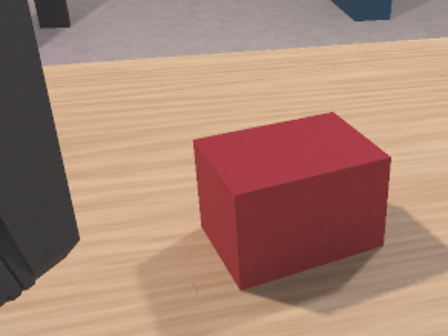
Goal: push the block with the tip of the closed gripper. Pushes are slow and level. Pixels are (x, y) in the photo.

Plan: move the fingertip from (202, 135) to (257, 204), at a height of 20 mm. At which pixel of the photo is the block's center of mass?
(290, 194)

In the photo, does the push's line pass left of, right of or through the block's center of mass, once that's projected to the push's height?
Left of it

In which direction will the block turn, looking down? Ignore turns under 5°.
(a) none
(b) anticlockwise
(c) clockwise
b
